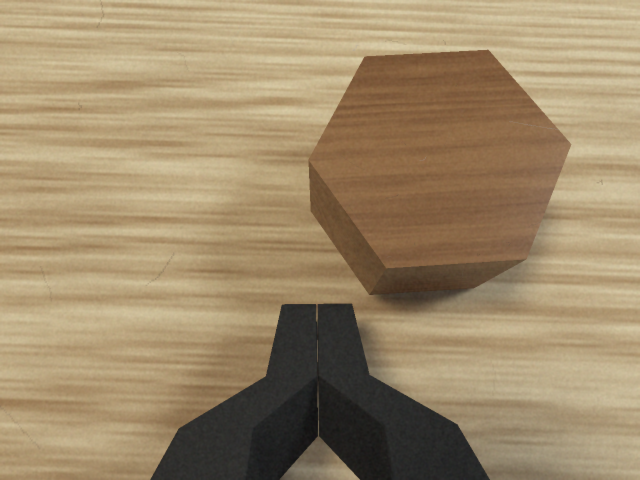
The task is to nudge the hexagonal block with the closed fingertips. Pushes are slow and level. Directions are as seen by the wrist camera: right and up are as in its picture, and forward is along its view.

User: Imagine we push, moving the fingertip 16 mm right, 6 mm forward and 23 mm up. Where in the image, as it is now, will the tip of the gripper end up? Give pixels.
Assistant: (374, 243)

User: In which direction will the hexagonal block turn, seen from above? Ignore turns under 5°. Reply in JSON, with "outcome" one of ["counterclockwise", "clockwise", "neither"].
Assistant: {"outcome": "neither"}

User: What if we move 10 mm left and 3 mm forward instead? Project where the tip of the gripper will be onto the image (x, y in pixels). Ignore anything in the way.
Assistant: (281, 331)
